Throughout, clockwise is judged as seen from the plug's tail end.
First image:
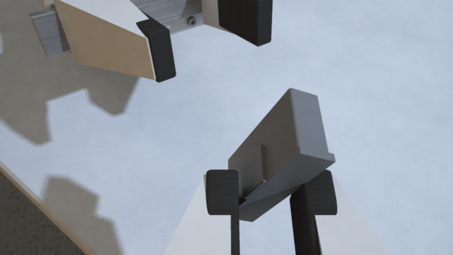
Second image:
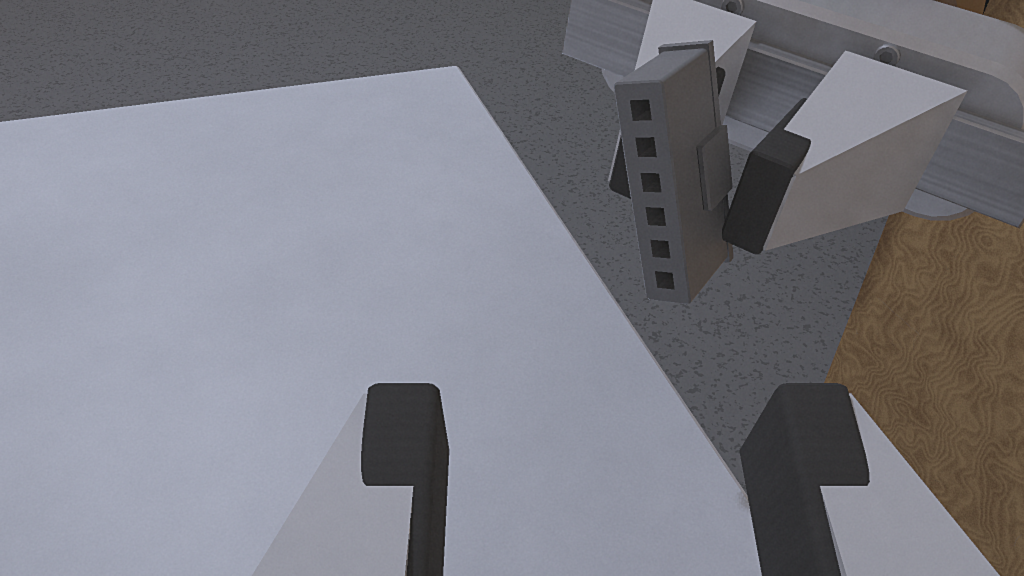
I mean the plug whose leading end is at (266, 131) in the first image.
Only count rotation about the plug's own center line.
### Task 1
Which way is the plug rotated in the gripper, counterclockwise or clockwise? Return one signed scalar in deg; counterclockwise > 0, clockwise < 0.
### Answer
-22.9
